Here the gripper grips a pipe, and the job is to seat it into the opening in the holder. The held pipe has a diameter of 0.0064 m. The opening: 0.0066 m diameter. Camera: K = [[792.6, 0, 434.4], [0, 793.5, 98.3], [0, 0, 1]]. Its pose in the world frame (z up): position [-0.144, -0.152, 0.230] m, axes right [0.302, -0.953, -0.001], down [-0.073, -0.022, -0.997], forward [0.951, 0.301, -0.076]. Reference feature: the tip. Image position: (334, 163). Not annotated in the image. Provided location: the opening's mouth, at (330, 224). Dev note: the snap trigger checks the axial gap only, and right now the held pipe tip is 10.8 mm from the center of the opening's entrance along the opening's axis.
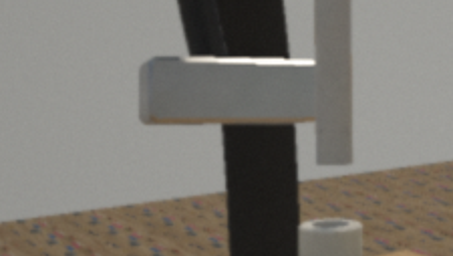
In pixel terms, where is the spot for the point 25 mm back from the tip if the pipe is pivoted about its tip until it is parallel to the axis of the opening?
(334, 19)
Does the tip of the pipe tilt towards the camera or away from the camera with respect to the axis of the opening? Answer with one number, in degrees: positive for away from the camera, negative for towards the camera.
-1
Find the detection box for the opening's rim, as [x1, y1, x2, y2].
[311, 220, 349, 227]
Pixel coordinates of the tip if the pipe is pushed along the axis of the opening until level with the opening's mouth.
(334, 225)
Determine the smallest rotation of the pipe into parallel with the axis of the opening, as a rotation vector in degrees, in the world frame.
[1, -1, 0]
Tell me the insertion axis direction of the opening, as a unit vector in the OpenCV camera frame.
[0.00, 1.00, 0.03]
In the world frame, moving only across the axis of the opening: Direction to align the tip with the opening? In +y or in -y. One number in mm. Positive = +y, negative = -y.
1
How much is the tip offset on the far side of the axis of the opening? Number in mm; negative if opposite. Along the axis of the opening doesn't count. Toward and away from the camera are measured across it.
-2
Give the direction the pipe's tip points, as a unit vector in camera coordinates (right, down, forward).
[0.01, 1.00, 0.01]
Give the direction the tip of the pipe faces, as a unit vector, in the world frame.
[-0.06, -0.03, -1.00]
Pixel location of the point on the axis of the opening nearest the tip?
(330, 162)
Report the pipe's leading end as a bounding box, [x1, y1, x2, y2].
[316, 162, 352, 165]
